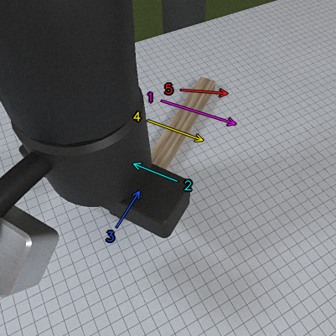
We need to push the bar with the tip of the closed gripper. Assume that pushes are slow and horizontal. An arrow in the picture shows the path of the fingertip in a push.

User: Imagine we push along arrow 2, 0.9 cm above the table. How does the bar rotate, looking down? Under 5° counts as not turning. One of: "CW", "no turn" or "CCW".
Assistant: CW

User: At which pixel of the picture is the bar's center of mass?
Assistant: (176, 133)

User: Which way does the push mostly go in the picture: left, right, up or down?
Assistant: left
